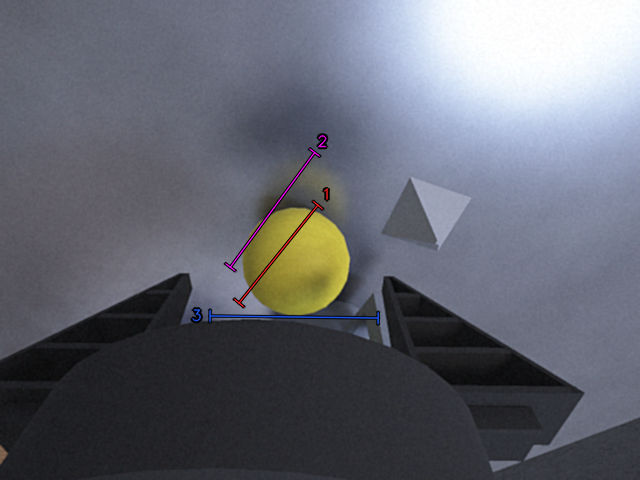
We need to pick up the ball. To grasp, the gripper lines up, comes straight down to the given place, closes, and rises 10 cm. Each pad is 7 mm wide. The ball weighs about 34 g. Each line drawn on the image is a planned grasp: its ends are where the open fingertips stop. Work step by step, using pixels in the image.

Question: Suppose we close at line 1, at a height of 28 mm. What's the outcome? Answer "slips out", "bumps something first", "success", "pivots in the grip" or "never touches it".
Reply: Open fingertips: (239, 302) and (317, 205)
Way in: clear.
The fingers overlap it by 19 mm from their tips.
Width at the pads: 44 mm
Once gripped, the pads press on it about 20° from head-on.
Weight: about 34 g
Center of mass: (296, 261), 10 mm horizontally from the middle of where it's gripped
The pads can hold that.
Answer: success
